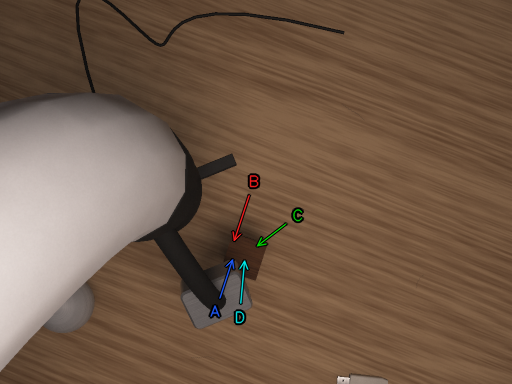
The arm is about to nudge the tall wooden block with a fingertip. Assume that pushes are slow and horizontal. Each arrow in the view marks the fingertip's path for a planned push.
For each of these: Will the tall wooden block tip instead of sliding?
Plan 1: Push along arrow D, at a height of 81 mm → Yes.
